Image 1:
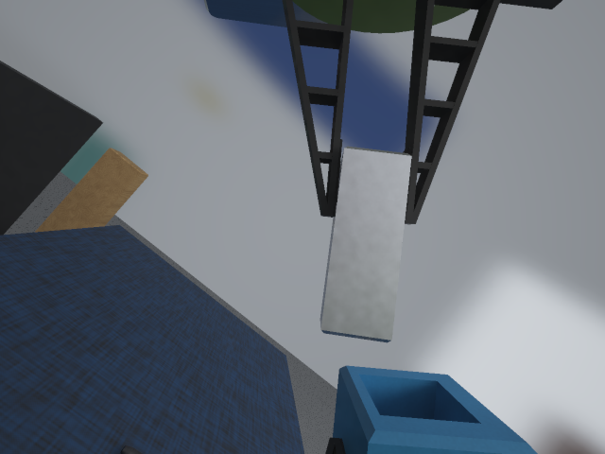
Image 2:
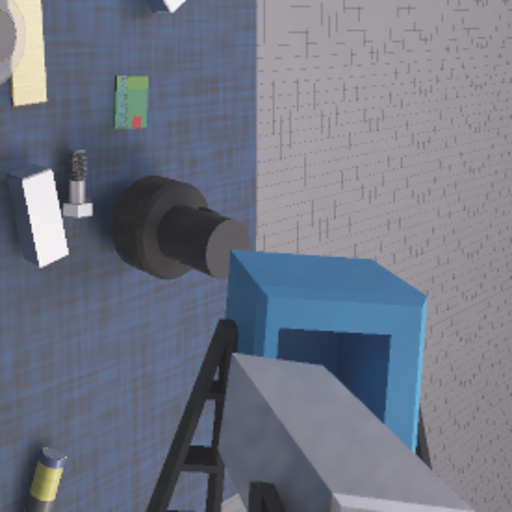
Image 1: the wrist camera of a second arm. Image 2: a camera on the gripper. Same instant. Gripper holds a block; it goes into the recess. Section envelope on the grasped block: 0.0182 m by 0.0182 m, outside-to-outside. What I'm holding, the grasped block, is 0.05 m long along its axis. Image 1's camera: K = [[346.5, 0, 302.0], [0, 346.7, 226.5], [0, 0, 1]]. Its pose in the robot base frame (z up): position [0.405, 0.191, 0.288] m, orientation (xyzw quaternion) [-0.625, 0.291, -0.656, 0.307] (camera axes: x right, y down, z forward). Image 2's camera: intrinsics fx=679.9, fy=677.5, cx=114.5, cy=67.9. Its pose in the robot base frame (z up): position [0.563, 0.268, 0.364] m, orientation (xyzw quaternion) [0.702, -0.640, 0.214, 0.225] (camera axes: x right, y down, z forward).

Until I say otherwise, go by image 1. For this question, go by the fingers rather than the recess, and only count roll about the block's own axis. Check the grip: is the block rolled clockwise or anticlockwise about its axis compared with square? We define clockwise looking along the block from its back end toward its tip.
clockwise

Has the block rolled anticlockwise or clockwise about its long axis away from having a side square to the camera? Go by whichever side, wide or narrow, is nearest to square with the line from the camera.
anticlockwise

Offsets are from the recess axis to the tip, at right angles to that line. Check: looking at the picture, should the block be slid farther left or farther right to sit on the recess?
Farther right

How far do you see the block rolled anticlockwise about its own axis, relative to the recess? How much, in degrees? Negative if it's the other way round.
-5

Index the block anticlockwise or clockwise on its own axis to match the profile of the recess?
anticlockwise

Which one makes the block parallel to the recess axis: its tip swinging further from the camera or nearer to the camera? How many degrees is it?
further, 4°

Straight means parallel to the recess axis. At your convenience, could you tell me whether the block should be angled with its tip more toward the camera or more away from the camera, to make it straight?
Away

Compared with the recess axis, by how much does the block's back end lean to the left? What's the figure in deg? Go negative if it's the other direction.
-1
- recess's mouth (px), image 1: [412, 395]
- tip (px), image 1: [352, 331]
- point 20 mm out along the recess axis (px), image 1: [419, 322]
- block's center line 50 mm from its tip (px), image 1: [372, 159]
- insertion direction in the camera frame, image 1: [-0.10, 0.99, -0.03]
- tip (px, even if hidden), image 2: [269, 405]
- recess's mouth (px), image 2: [330, 388]
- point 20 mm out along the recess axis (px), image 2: [368, 438]
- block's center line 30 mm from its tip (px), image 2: [330, 491]
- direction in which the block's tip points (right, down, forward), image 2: [-0.08, 0.07, 0.99]
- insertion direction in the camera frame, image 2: [-0.04, 0.00, 1.00]
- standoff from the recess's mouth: 15.1 mm
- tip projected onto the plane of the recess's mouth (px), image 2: [251, 370]
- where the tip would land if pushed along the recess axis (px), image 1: [346, 386]

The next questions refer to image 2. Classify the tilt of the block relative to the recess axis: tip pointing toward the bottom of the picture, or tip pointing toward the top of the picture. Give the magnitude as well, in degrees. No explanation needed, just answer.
down, 4°

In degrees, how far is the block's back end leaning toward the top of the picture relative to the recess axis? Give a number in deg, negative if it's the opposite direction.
4

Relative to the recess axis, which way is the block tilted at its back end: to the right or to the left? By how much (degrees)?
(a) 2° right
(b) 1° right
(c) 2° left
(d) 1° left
a
